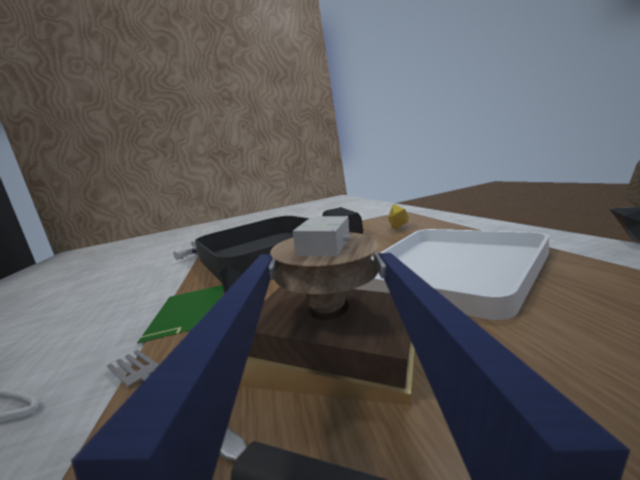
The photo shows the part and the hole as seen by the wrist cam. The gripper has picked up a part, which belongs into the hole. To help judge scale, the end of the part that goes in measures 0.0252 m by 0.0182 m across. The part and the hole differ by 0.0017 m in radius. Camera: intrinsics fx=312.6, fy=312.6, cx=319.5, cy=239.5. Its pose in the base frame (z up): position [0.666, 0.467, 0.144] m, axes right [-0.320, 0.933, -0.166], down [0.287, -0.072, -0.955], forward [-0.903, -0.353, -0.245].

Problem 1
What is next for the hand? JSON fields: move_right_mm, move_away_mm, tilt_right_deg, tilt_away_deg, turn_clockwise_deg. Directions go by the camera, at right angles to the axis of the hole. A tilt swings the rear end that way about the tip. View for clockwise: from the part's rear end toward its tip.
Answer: {"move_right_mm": 0.2, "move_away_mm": 0.8, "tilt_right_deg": 2, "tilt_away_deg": -1, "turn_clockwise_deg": 3}

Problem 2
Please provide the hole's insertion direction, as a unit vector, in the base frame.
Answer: [0.00, -0.14, -0.99]

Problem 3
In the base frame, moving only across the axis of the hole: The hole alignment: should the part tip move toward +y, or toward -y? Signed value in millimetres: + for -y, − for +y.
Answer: 0.0

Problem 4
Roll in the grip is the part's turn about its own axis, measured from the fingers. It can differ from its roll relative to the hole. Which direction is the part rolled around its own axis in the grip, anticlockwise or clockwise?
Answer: clockwise

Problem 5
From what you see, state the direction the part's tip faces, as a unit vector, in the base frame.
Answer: [0.00, -0.09, -1.00]

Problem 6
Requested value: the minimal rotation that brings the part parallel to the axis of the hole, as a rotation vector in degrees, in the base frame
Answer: [-3, 0, 0]
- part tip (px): (328, 302)
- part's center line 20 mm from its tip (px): (325, 267)
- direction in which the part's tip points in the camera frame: [0.08, 0.96, 0.28]
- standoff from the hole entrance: 3.1 mm
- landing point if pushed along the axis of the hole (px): (328, 307)
